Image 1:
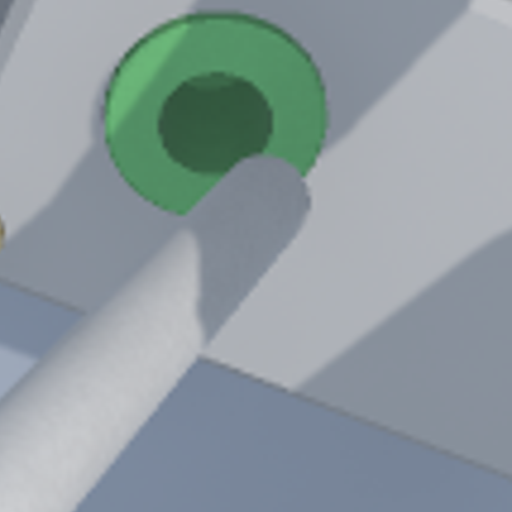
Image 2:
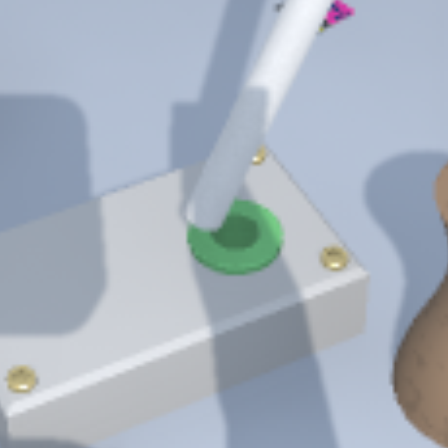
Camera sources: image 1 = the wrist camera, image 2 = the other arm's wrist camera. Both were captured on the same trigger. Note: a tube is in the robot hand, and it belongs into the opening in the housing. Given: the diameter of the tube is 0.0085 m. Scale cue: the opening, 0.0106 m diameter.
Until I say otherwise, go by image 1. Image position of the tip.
(264, 200)

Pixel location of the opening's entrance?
(215, 124)

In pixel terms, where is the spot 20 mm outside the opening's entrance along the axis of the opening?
(222, 234)

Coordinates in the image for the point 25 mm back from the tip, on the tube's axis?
(192, 280)

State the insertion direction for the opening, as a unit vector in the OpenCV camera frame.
[0.04, -0.58, 0.81]

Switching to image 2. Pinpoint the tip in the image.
(203, 216)

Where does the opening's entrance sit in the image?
(235, 231)

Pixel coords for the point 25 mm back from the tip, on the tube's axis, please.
(246, 127)

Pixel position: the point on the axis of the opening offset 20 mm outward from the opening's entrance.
(236, 163)

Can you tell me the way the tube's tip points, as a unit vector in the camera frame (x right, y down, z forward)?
[-0.33, 0.78, 0.54]

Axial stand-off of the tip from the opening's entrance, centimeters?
0.5 cm

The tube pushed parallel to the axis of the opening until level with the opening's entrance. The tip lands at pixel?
(203, 232)

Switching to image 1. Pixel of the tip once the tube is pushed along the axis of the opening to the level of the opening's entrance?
(262, 174)

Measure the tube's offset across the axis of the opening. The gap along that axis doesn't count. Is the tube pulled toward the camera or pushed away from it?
pushed

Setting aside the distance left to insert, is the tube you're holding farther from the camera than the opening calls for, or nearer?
Farther

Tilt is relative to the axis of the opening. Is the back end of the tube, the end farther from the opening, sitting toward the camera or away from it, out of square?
Toward the camera

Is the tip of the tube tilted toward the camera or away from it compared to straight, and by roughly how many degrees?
Away from the camera, 15.4°

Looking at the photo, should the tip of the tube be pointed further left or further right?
It should be pointed further left.

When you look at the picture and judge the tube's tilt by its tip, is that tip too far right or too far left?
The tip is too far right.
